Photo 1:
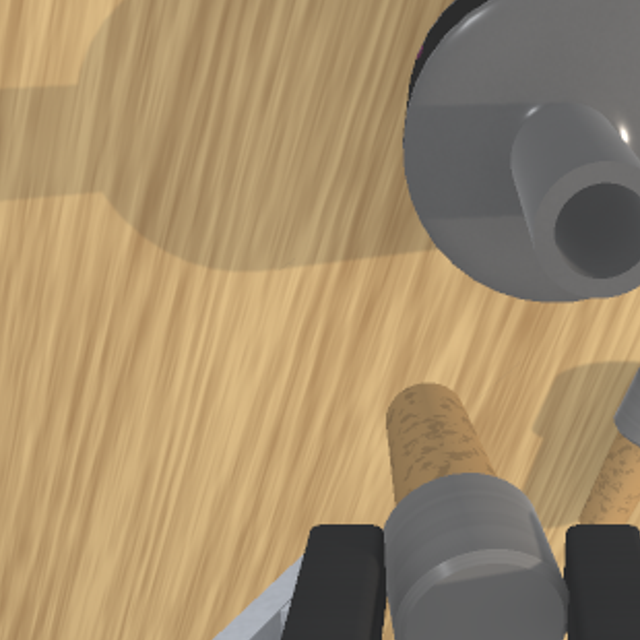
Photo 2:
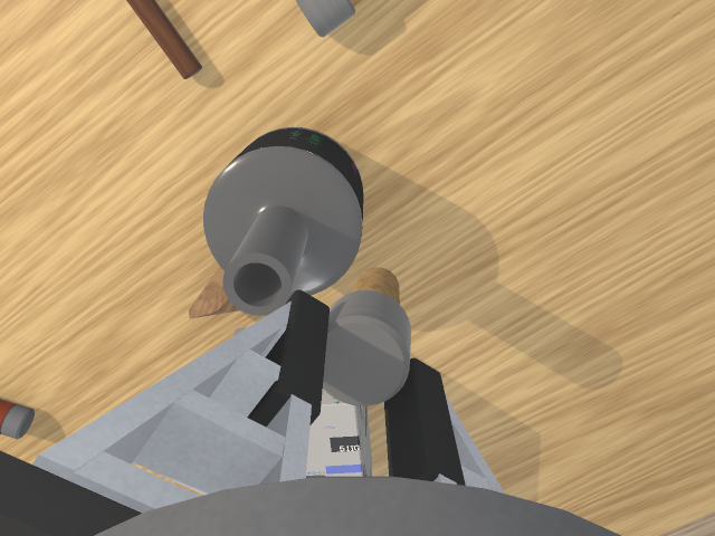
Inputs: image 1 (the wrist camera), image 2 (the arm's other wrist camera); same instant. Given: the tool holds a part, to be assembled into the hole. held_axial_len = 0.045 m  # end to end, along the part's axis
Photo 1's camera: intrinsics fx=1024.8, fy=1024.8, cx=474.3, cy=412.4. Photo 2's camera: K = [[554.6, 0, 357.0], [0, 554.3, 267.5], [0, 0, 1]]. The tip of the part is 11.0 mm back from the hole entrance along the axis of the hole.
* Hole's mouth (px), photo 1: [603, 231]
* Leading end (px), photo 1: [425, 418]
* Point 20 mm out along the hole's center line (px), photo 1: [627, 279]
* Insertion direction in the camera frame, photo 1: [-0.04, -0.45, 0.89]
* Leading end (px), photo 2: [378, 287]
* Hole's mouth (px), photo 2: [257, 285]
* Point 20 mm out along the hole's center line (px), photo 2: [242, 318]
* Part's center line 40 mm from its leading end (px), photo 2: [362, 352]
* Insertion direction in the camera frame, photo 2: [0.02, -0.40, 0.92]
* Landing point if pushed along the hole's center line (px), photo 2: [377, 270]
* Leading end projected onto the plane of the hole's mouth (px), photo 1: [425, 385]
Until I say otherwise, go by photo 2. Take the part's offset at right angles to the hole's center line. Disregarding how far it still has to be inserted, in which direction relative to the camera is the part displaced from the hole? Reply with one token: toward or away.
toward
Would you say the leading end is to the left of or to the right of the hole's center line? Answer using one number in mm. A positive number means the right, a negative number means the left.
+32
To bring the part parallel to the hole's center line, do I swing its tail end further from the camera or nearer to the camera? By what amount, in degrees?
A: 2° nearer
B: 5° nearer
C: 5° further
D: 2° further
C
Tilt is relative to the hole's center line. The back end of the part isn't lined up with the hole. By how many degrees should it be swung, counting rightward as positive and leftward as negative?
+7°
